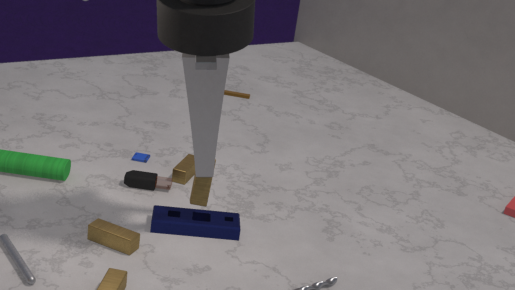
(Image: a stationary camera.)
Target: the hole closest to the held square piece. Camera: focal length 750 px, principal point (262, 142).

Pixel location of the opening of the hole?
(201, 216)
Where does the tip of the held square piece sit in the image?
(197, 203)
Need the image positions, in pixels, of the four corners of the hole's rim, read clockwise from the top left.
(193, 211), (210, 213), (210, 221), (192, 220)
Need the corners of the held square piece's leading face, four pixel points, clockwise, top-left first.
(189, 200), (205, 203), (206, 206), (190, 204)
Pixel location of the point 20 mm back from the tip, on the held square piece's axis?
(202, 181)
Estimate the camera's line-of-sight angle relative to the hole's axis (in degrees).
61°
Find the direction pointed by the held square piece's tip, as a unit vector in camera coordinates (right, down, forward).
[-0.21, 0.97, 0.12]
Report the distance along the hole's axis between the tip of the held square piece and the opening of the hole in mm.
13.8 mm
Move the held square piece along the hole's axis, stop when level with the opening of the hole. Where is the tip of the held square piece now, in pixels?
(196, 217)
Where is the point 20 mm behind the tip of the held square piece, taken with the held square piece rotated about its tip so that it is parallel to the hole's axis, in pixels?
(200, 183)
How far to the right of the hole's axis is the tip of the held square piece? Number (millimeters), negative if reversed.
-4.6
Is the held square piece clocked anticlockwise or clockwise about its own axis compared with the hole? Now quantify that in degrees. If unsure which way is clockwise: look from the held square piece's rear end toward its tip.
Unclear from this view: somewhere between 7° clockwise and 21° anticlockwise. I'd look again from closer, or from another side.
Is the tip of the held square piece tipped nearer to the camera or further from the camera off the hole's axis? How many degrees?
Nearer, 16°
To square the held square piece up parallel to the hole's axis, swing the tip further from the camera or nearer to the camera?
Further
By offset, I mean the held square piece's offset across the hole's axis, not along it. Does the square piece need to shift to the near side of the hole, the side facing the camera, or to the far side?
far
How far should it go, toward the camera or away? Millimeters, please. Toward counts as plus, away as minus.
-3.0 mm
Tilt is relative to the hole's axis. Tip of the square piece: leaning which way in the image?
Left
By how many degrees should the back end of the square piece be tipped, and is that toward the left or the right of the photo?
4°, toward the left.
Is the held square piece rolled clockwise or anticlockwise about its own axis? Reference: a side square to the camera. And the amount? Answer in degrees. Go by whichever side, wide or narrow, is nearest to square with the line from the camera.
Can't tell exactly from this view: probably between 8° clockwise and 20° anticlockwise. I'd look again from closer, or from another side.
